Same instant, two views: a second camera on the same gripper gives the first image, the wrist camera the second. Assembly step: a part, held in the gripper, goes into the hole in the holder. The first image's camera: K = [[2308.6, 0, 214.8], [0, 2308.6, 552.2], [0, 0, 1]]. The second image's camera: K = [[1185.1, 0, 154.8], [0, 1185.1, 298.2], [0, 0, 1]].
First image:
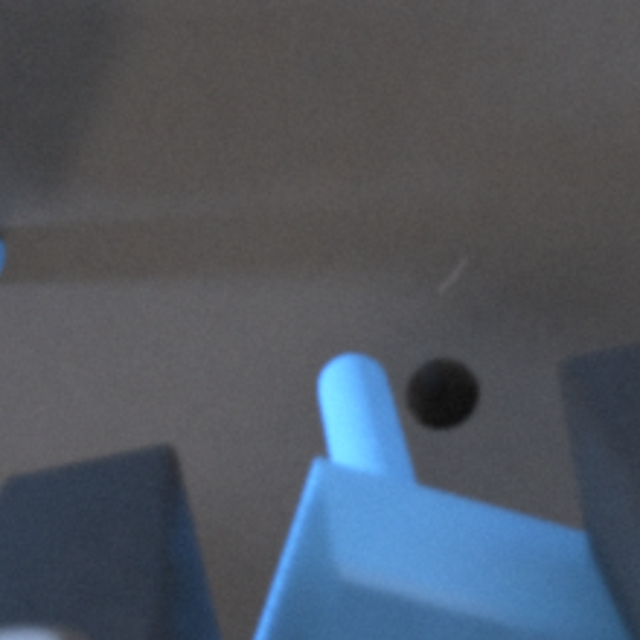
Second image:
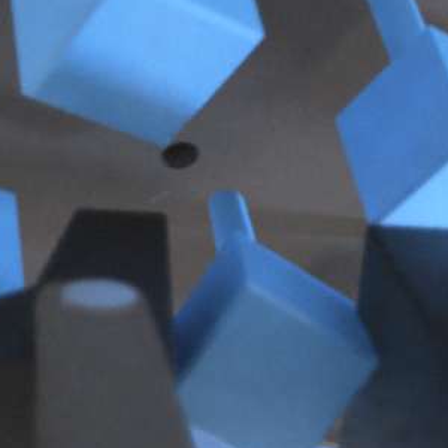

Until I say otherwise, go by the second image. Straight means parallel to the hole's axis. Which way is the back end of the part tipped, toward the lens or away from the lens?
Toward the lens
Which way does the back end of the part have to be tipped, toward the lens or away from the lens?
Away from the lens
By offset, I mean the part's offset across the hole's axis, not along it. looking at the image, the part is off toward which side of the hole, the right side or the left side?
the right side
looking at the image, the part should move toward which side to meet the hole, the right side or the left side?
the left side
